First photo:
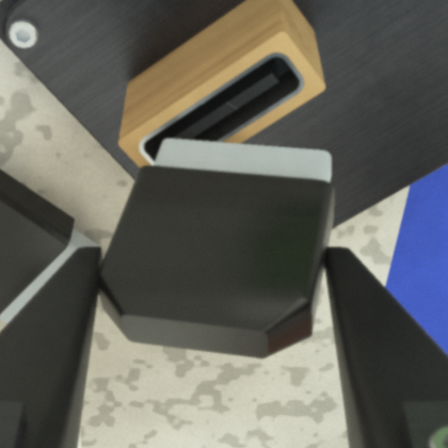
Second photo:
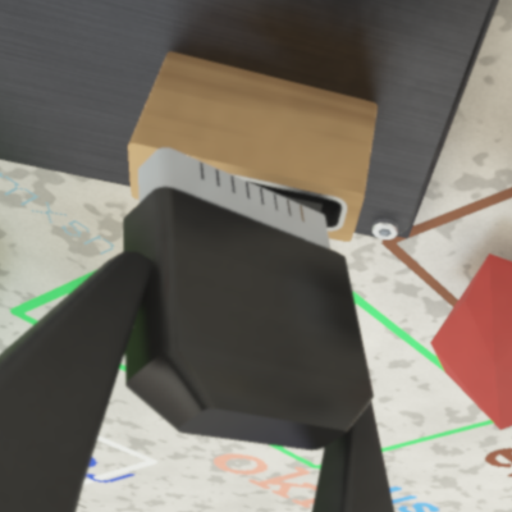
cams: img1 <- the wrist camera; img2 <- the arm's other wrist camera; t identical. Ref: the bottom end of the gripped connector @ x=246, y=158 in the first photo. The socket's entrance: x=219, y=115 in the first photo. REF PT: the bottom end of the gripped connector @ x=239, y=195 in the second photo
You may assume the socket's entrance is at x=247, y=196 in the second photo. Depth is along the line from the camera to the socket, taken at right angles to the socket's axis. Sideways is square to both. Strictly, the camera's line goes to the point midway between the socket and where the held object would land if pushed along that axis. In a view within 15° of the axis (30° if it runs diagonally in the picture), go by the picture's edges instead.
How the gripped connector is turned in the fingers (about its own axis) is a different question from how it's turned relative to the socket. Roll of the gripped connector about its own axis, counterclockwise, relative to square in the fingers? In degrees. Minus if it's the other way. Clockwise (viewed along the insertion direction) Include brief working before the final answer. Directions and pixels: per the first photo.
Across its leading end, its midline runs from x=164, y=151 to x=331, y=165
Square in the fingers, that would run from x=163, y=146 to x=331, y=171
So it's rolled about 5° counterclockwise
Final answer: 5

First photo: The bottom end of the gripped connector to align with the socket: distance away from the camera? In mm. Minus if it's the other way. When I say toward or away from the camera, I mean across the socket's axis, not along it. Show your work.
The first photo: leading end at x=246, y=158, socket at x=219, y=115
The second photo: leading end at x=239, y=195, socket at x=247, y=196
Let g be the gap along the axis, d the offset away from the first photo's camera, and s the offset to the right in the first photo
s ≈ 4.7 mm
In the first photo it looks 7.9 mm out along the axis: 0.49 g + 0.87 d - 0.02 s = 7.9
In the second photo it looks 0.2 mm out along the axis: 0.77 g - 0.56 d - 0.31 s = 0.2
Solving: g = 6.3 mm, d = 5.7 mm
Final answer: -5.7

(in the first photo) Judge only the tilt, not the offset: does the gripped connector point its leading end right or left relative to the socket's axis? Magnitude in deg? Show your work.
Leading end at x=246, y=158
30 mm back along its center line: x=210, y=279
If it were straight, that would be at x=251, y=258
The difference has a component of 41.3 px left
At about 6.16 px/mm, that's 41.3 / 6.16 = 6.7 mm
Its back end leans asin(6.7 / 30) = 13° that way, so its leading end points right
Final answer: right, 13°

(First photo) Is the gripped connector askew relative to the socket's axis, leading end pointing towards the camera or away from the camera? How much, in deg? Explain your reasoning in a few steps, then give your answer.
Leading end at x=246, y=158
30 mm back along its center line: x=210, y=279
If it were straight, that would be at x=251, y=258
The difference has a component of 24.7 px away from the camera
At about 4.79 px/mm, that's 24.7 / 4.79 = 5.2 mm
Its back end leans asin(5.2 / 30) = 10° that way, so its leading end points towards the camera
Final answer: towards, 10°

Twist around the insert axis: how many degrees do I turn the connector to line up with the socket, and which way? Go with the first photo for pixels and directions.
33°, counterclockwise

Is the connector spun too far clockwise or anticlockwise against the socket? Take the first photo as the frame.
clockwise
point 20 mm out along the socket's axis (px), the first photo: x=220, y=174
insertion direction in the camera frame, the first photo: [0.00, -0.60, 0.80]
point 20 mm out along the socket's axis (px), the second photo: x=222, y=289
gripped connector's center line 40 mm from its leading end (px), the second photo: x=265, y=419
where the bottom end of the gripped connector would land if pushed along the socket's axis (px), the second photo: x=246, y=167
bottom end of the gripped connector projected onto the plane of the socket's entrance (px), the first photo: x=245, y=140
